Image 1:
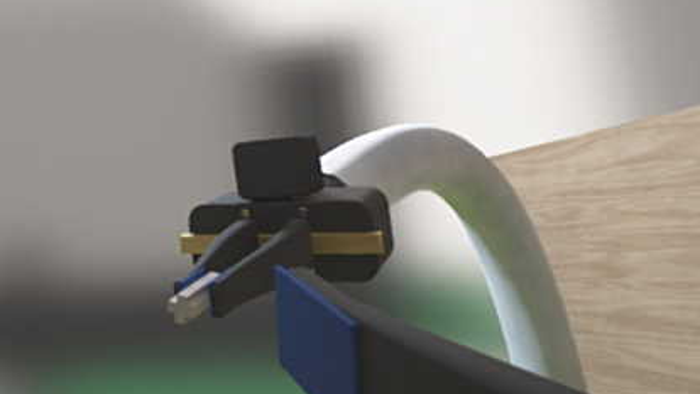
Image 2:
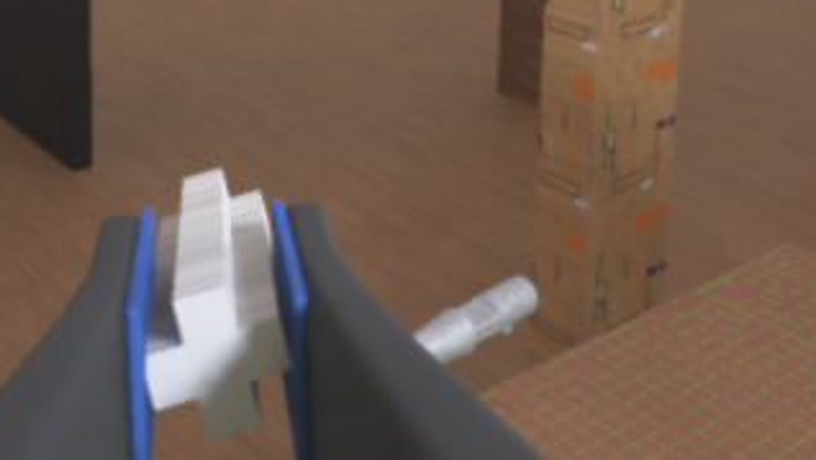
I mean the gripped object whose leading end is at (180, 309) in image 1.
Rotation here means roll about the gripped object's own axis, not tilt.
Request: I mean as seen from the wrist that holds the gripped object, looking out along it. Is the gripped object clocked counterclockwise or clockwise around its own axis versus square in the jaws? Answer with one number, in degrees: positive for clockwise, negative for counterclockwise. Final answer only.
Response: -12

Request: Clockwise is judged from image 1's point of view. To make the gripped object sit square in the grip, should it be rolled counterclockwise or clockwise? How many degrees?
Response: 12° counterclockwise

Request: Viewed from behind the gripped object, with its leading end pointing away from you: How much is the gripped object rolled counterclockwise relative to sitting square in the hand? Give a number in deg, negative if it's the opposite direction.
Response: +12
